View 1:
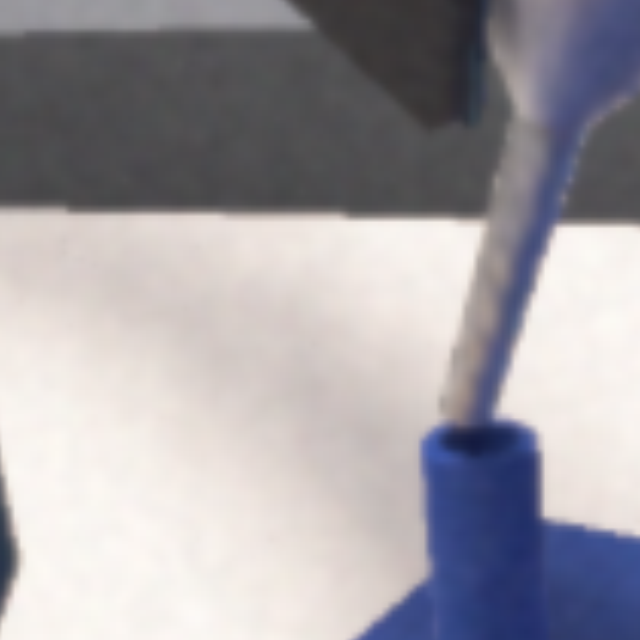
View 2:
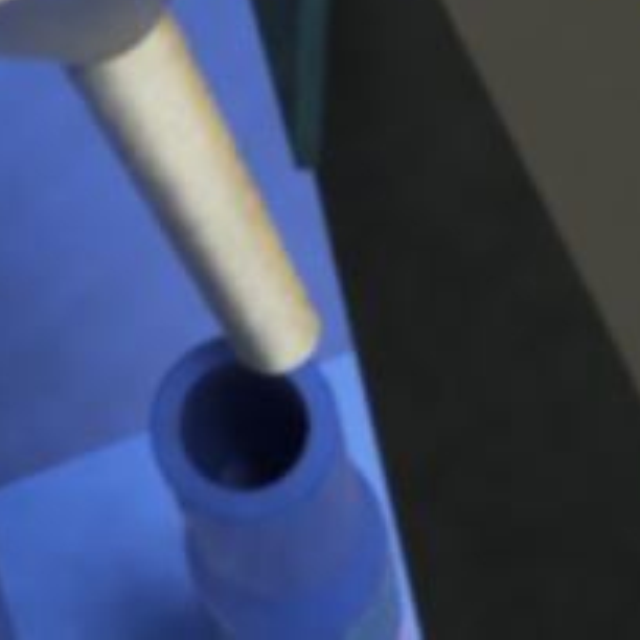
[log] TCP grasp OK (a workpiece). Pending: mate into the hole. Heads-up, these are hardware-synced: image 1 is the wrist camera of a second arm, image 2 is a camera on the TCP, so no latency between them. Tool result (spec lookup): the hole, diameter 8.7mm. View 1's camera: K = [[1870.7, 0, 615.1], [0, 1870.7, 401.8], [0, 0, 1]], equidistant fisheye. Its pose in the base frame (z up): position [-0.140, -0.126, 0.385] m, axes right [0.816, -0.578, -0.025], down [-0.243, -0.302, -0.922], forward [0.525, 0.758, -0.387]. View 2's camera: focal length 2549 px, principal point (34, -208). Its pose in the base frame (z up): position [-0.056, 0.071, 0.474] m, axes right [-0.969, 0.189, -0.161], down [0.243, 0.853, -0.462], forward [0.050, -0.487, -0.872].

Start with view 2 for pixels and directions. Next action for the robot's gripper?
Tilt the workpiece's rear end 7° right and 19° to the near side, pivoting on its tip. Shift the workpiece 3.8 mm left and 3.5 mm to the near side. Then guide it straight in.
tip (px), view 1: (466, 410)
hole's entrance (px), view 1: (479, 438)
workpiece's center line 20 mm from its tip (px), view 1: (515, 240)
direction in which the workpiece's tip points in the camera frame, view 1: [-0.27, 0.80, 0.53]
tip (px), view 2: (276, 334)
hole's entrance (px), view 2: (243, 424)
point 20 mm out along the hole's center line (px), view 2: (213, 341)
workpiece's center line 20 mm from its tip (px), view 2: (180, 155)
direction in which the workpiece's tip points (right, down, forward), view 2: [0.35, 0.67, 0.66]
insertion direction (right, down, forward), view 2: [0.16, 0.46, 0.87]
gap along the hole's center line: 5.4 mm
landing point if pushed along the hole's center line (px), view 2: (282, 356)
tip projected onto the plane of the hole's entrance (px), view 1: (469, 459)
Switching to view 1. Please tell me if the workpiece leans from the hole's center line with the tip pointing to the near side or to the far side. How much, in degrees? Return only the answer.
12° to the far side
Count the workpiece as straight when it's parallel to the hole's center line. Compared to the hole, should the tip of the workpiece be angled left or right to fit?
Right.
